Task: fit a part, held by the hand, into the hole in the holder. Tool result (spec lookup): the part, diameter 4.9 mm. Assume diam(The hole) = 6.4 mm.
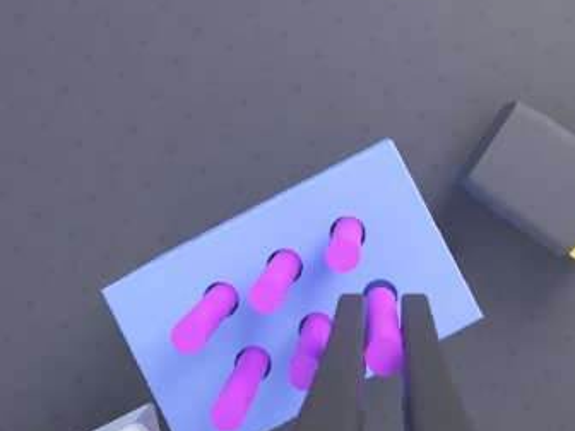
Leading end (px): [380, 302]
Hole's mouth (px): [380, 297]
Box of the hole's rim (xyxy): [361, 279, 398, 315]
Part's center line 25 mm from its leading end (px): [384, 350]
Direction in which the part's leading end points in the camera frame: [-0.02, 0.03, 1.00]
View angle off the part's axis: 14.1°
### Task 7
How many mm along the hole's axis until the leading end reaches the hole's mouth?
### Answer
Hard to tell from nearly end-on: roughly 3 to 16 mm. A look from the side would help.
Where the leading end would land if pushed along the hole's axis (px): [380, 294]
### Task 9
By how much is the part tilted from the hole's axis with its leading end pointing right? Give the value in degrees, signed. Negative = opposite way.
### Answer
-0.2
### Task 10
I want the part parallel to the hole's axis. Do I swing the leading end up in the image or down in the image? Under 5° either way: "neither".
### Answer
neither
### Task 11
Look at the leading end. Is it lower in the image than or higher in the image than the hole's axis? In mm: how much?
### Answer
Higher, 1 mm
